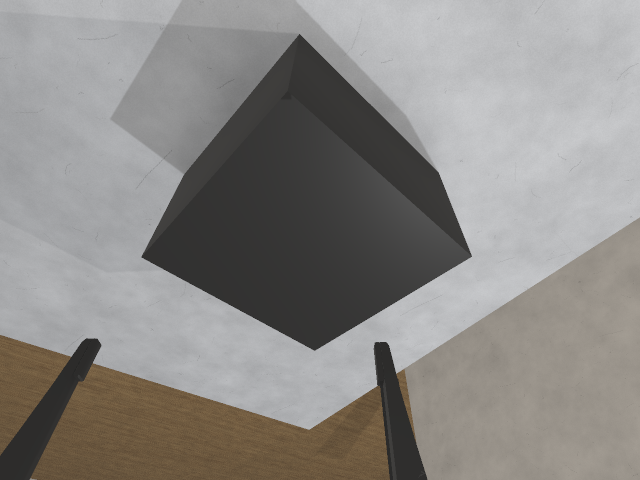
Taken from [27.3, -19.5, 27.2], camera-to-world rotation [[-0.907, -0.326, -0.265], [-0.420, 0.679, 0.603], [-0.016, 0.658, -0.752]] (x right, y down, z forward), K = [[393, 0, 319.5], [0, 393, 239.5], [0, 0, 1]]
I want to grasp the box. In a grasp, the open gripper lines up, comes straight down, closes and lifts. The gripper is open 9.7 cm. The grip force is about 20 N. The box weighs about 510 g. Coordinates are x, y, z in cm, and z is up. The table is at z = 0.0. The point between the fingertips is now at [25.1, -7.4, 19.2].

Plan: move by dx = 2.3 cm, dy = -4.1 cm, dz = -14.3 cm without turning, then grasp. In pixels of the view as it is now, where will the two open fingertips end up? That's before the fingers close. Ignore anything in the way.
[176, 70] and [352, 71]

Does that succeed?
No.

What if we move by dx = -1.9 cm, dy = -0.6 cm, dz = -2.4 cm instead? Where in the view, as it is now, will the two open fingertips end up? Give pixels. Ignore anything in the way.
[178, 294] and [417, 297]

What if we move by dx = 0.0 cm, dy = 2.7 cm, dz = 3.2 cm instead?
[52, 463] and [341, 468]

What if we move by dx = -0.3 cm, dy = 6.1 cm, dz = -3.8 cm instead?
[128, 341] and [313, 343]

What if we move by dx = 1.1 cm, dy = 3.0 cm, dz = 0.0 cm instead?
[63, 373] and [310, 377]

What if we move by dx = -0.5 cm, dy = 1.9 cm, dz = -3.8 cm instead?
[143, 295] and [354, 298]

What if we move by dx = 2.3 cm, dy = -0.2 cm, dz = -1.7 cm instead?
[55, 283] and [318, 287]

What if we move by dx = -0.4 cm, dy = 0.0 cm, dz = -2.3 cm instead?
[136, 295] and [378, 298]
